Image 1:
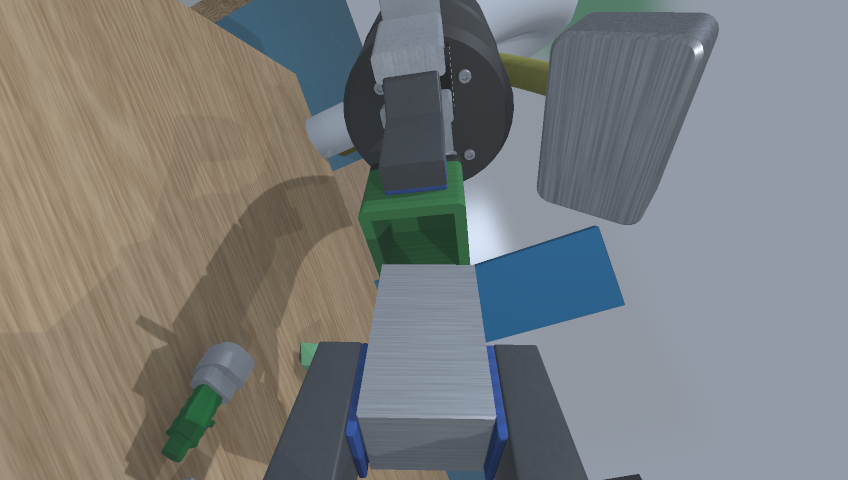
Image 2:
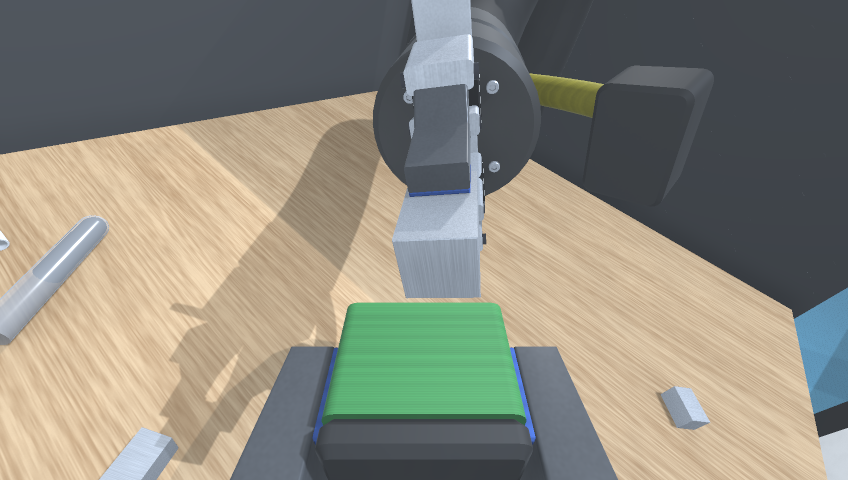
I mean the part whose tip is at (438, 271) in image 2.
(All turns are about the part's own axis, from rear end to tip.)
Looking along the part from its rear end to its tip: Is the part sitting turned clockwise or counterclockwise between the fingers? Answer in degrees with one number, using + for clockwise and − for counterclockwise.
-1
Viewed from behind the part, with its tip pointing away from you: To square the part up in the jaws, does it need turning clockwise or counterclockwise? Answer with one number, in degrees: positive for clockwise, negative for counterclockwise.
1
